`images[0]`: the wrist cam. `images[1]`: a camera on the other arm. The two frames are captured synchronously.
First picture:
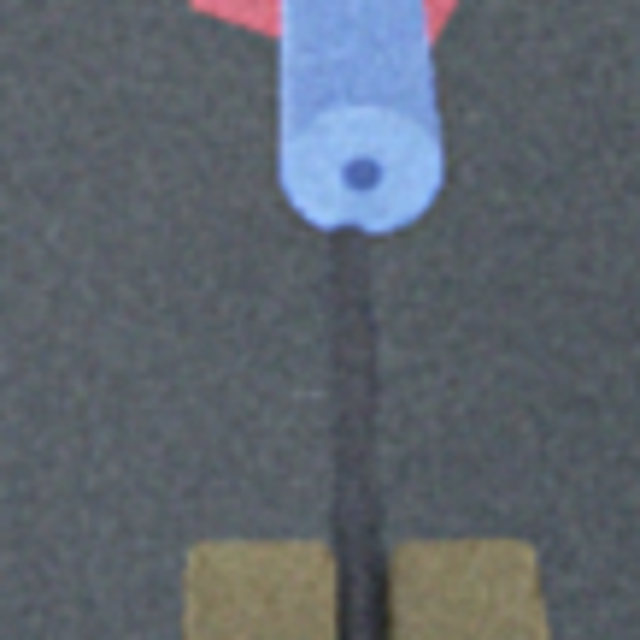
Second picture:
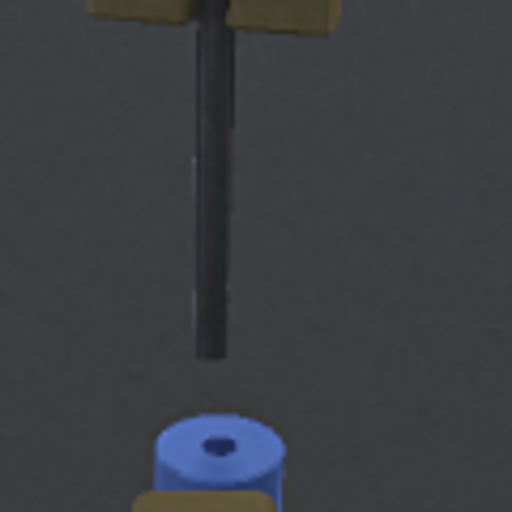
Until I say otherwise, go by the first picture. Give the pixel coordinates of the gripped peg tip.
x=347, y=239
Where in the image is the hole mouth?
x=361, y=174
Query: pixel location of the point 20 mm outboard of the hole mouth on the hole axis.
x=369, y=319
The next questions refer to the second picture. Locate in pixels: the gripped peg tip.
x=209, y=352
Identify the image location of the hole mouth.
x=219, y=446
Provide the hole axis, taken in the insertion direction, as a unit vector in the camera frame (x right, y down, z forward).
[-0.05, 0.90, 0.44]
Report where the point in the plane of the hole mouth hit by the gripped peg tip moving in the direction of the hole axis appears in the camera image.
x=207, y=437
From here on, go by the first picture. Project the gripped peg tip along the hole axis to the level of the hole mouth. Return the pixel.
x=344, y=160
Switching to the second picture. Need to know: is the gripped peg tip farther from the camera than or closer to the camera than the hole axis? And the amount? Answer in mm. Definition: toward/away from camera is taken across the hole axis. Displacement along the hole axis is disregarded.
Farther, 2 mm
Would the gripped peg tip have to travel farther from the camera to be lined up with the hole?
No
